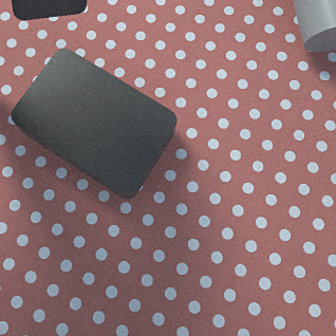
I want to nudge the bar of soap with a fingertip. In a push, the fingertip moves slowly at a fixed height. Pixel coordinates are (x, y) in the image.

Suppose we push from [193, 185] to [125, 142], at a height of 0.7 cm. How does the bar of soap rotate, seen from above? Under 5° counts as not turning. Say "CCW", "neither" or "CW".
neither
